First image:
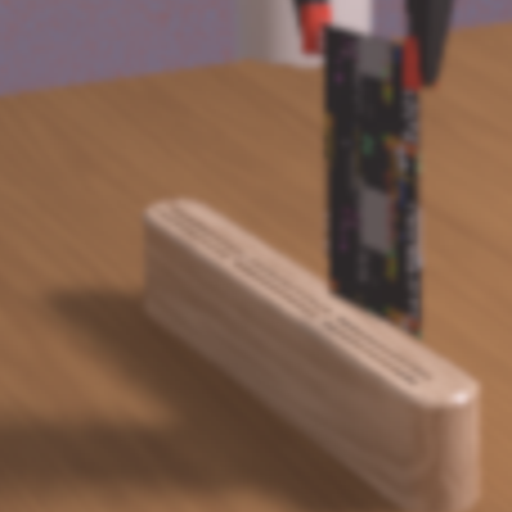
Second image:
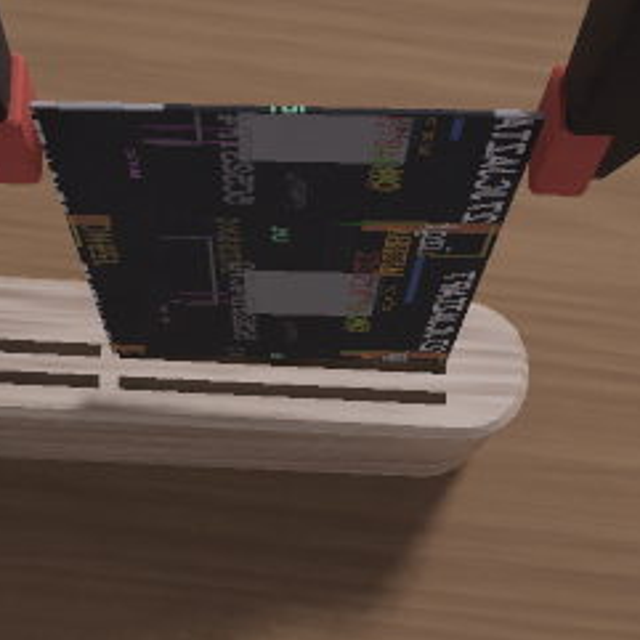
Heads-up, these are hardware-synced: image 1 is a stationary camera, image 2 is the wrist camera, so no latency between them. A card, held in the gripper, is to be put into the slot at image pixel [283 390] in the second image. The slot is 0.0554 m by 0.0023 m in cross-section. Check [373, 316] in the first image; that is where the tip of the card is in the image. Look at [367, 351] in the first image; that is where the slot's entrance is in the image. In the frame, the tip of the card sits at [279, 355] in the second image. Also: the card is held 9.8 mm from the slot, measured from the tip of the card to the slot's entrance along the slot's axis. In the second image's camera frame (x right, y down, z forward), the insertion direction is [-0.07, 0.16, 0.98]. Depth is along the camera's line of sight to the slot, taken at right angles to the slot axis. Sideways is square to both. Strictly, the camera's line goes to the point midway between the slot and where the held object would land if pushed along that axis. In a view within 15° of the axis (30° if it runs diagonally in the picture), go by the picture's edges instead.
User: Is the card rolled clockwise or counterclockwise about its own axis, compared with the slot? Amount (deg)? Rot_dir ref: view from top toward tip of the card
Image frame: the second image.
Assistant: 0°
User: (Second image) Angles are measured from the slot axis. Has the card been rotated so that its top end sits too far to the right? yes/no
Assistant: no
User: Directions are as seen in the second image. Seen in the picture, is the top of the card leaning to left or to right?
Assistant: left
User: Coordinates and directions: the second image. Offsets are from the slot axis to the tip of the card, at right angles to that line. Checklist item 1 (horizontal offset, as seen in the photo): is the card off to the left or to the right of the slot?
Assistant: Left
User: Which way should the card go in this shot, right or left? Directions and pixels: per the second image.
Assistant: It should go right.
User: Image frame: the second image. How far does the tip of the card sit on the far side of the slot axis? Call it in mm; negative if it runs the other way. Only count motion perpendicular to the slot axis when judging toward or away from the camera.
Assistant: 2.6
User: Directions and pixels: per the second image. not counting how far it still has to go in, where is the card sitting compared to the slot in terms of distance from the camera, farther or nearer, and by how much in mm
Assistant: farther, 2.6 mm
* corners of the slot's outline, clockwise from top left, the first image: [318, 321], [324, 319], [418, 382], [412, 384]
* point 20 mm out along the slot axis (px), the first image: [366, 289]
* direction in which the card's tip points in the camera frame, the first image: [0.01, 0.98, 0.21]
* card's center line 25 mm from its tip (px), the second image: [280, 304]
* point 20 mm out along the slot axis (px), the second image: [296, 359]
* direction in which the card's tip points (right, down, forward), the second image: [0.02, 0.20, 0.98]
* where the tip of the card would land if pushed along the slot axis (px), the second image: [273, 370]
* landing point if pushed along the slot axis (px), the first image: [373, 346]
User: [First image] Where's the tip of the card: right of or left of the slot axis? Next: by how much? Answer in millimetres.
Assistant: 2.0 mm right
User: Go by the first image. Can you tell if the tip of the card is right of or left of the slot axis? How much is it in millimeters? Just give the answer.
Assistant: 2.0 mm right
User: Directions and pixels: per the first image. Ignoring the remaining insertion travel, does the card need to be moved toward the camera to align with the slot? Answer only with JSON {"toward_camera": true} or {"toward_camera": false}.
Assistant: {"toward_camera": true}
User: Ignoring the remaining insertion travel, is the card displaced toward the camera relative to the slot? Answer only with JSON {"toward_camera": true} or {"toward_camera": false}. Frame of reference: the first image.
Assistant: {"toward_camera": false}
